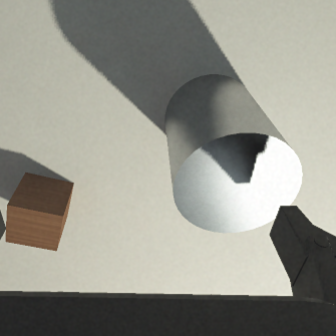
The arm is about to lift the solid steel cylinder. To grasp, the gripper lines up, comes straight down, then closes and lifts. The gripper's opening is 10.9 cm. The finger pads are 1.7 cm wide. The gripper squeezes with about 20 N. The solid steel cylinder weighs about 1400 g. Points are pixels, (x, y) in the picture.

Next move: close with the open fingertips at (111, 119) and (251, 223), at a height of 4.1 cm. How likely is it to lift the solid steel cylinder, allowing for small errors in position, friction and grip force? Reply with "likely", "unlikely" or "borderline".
unlikely
